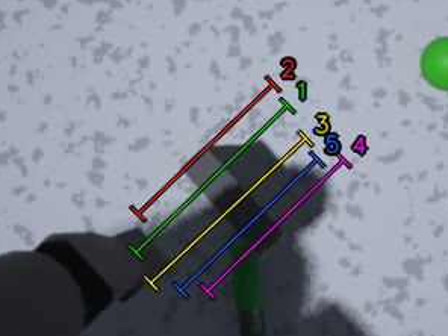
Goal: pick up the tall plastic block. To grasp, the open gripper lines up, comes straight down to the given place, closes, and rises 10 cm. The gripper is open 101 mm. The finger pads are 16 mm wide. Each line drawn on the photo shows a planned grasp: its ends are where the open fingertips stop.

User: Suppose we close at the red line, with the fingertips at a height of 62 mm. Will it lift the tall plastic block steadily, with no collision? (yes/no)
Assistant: yes
